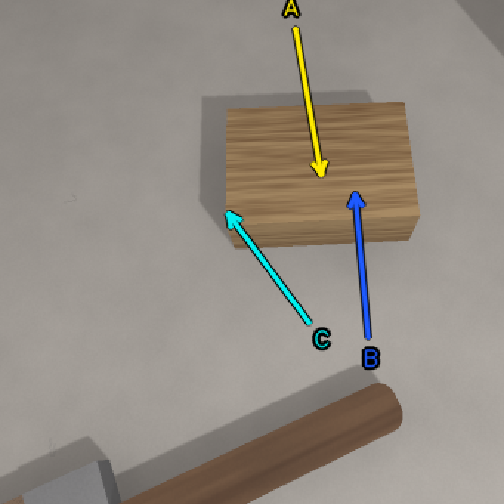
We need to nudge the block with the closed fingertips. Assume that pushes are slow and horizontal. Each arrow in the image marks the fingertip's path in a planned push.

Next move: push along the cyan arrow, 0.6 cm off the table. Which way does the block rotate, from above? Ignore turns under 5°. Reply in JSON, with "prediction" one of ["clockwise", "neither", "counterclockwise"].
{"prediction": "clockwise"}

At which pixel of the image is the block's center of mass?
[319, 175]

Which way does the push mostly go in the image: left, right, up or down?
up
